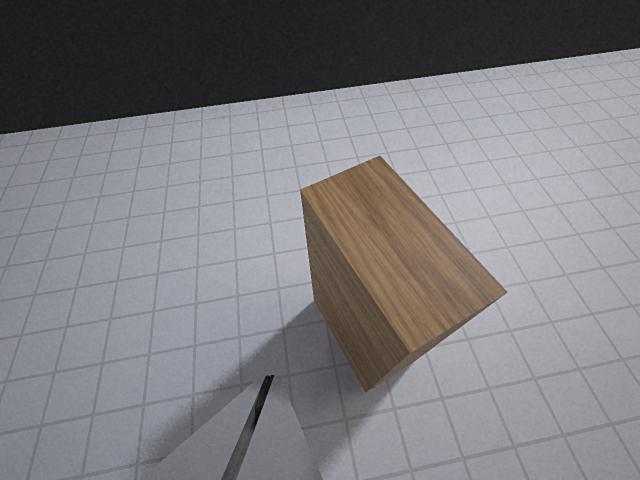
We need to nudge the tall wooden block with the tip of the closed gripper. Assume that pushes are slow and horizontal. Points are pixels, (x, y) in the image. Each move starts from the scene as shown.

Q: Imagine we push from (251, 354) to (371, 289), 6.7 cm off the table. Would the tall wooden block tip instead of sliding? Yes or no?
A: Yes

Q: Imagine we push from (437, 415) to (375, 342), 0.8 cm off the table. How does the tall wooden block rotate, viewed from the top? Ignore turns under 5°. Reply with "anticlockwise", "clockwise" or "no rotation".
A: no rotation
